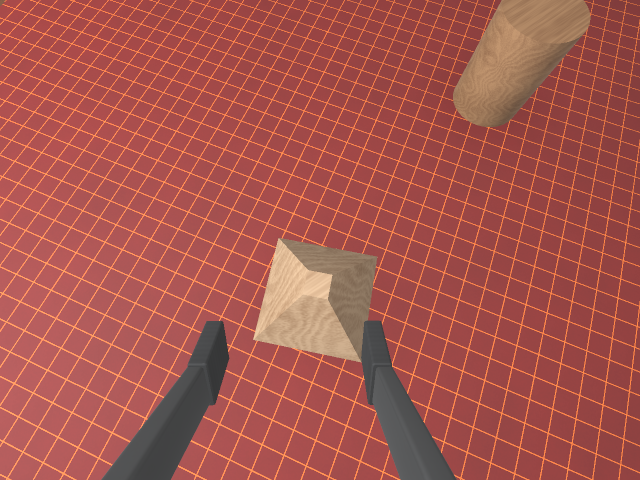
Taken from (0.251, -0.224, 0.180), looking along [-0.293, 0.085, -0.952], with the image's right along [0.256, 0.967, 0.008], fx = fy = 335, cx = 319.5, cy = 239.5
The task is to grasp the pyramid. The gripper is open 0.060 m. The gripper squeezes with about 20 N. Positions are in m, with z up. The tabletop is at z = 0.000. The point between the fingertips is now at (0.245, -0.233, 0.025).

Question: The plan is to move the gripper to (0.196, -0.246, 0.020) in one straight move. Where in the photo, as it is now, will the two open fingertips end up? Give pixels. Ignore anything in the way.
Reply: (187, 246) and (307, 246)

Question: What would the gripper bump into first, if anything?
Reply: The pyramid
